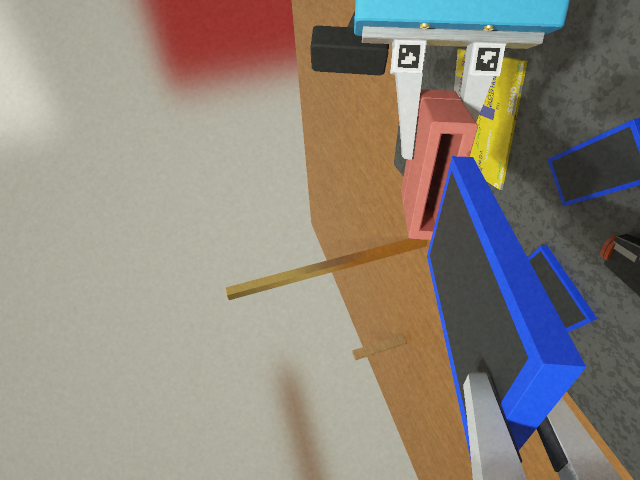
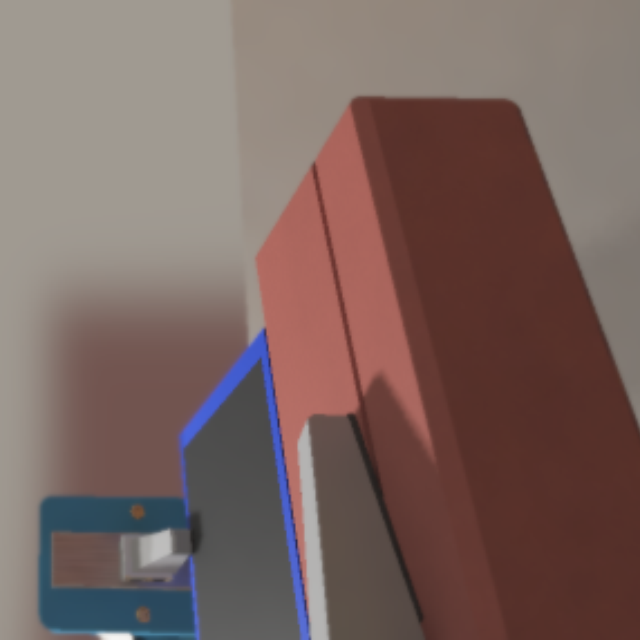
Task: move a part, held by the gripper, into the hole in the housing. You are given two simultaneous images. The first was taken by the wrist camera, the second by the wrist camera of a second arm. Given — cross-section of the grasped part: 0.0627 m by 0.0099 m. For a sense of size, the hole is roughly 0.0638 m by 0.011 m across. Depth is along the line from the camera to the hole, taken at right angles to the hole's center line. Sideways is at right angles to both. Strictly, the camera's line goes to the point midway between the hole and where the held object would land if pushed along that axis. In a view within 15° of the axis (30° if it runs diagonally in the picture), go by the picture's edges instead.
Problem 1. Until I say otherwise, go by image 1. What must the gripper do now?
It's lined up and straight, so push it straight in.
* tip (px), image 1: (447, 211)
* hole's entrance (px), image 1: (439, 188)
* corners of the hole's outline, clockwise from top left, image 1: (441, 134), (463, 135), (437, 232), (420, 231)
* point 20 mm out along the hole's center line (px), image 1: (446, 206)
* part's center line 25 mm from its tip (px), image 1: (457, 241)
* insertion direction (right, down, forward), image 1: [0.07, -0.62, 0.78]
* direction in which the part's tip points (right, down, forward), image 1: [0.07, -0.62, 0.78]
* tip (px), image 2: (311, 482)
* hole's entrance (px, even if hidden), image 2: (353, 458)
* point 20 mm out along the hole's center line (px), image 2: (318, 478)
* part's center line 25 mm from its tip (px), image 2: (278, 501)
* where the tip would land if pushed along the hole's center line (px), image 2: (353, 459)
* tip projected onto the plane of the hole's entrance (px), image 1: (439, 187)
